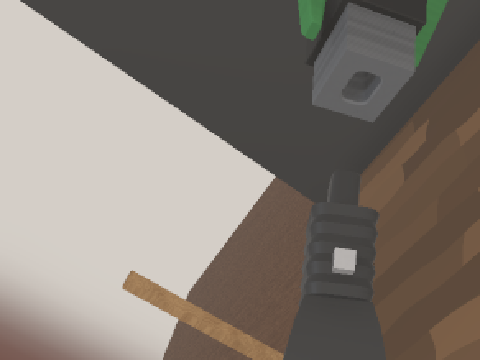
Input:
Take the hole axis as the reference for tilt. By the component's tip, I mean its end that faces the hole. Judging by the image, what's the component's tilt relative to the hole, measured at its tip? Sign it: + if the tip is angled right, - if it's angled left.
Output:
2°

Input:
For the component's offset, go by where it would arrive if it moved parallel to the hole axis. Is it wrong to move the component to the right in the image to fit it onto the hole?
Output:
No

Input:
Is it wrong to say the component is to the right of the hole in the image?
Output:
Yes

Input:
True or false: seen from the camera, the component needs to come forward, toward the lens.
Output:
False

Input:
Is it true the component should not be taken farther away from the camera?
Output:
No

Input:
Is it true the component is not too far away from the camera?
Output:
Yes

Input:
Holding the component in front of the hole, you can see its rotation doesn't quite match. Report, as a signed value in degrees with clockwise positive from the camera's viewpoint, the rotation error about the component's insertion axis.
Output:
-15 degrees
